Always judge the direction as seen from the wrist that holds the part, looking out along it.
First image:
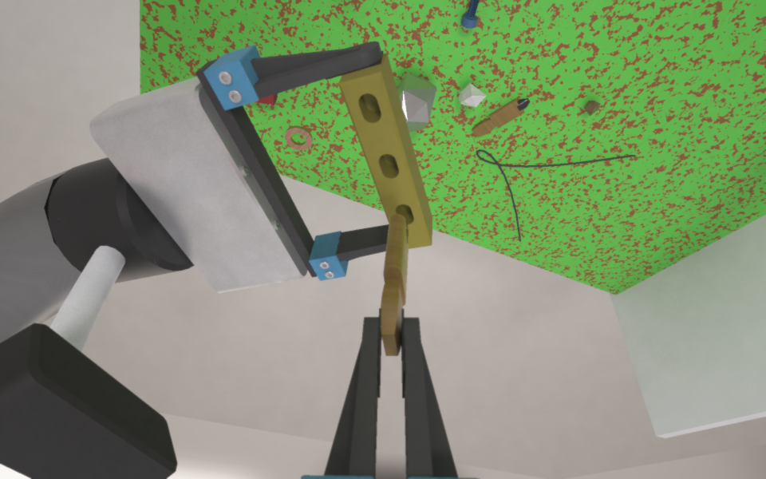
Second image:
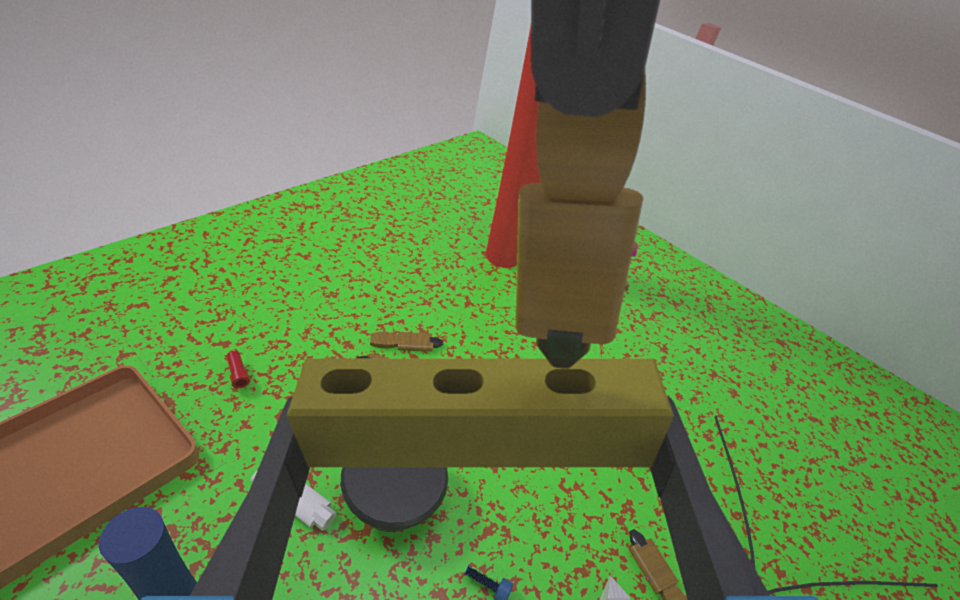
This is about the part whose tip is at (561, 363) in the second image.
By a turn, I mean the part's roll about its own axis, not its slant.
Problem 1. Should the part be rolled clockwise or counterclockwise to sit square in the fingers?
clockwise

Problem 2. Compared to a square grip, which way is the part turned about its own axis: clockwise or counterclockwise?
counterclockwise
